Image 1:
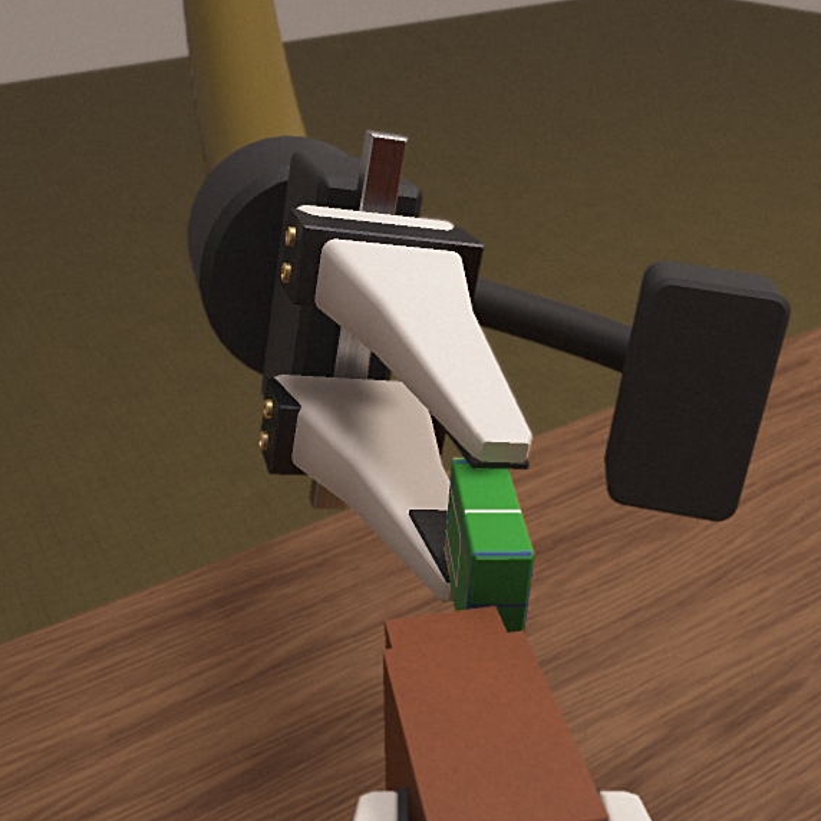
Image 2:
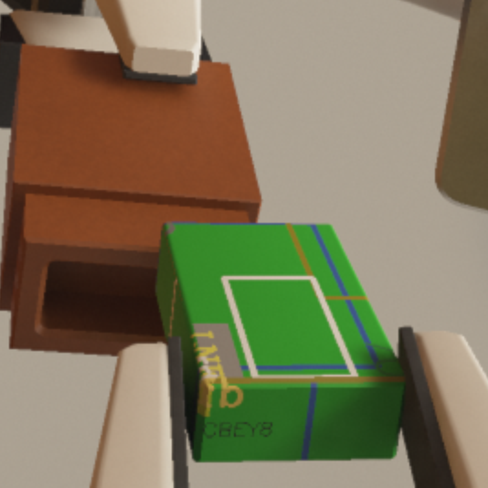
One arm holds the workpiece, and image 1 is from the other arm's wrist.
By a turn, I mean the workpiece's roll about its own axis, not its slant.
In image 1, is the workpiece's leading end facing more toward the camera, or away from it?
toward
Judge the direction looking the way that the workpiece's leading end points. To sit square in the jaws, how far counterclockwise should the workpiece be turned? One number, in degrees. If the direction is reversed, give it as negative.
7.8
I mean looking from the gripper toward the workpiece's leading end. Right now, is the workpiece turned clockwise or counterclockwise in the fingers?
clockwise
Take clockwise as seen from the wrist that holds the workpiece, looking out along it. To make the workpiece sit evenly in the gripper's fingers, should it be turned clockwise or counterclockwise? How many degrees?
counterclockwise, 7.8 degrees
